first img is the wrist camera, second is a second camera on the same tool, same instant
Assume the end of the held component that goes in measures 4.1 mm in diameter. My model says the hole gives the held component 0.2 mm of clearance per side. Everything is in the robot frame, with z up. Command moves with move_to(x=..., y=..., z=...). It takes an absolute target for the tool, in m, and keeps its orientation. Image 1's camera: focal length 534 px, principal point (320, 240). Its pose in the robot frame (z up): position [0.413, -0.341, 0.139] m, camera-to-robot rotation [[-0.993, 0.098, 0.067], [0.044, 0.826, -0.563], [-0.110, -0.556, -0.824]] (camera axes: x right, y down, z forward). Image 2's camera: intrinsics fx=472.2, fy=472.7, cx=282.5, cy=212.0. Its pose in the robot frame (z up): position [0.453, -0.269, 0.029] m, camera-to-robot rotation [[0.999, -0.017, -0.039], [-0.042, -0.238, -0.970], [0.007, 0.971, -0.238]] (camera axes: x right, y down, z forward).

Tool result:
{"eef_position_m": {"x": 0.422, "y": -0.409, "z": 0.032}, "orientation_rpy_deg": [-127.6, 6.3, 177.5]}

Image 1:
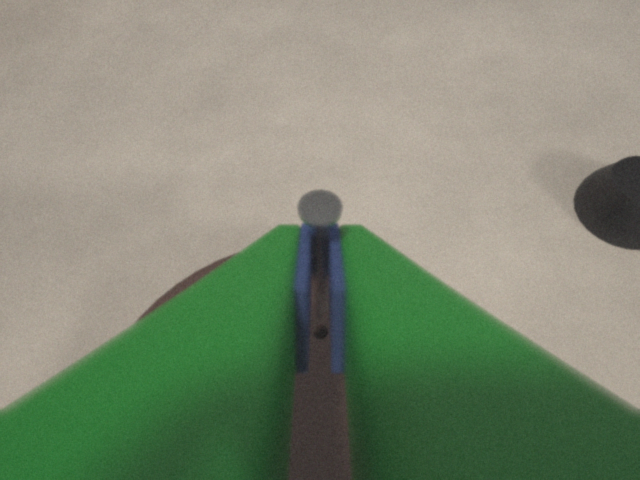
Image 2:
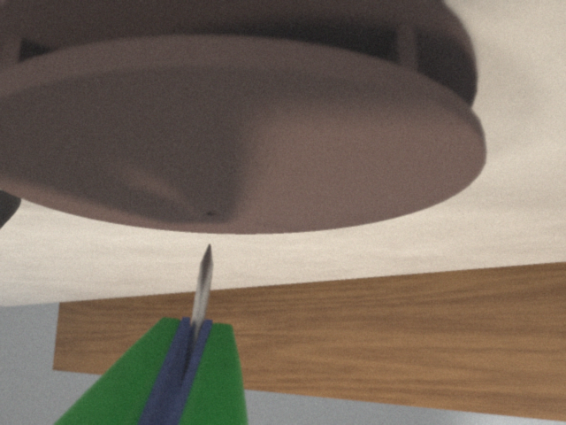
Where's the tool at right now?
{"x": 0.422, "y": -0.409, "z": 0.032}

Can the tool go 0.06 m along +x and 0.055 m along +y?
move_to(x=0.482, y=-0.354, z=0.032)

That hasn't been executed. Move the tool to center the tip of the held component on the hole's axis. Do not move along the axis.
move_to(x=0.423, y=-0.409, z=0.032)
